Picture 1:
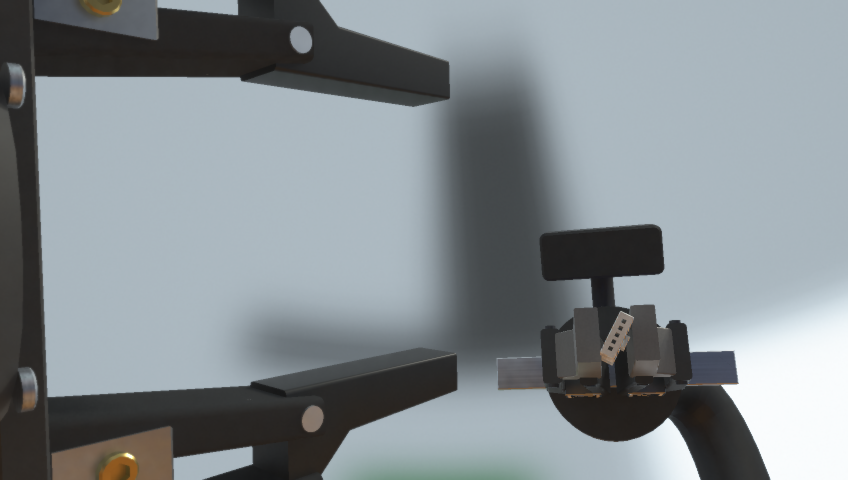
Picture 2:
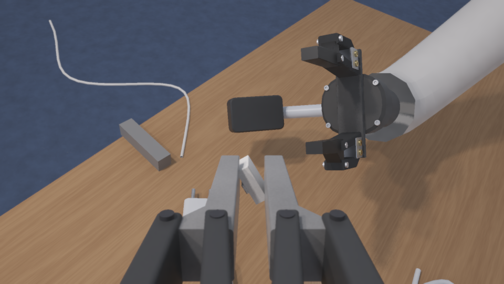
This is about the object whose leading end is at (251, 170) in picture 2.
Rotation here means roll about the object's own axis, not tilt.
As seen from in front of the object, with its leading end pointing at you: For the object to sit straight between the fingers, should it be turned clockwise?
No
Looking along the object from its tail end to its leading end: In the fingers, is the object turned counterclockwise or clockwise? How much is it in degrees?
Counterclockwise, 30°
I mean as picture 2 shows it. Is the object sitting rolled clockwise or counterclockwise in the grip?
Counterclockwise
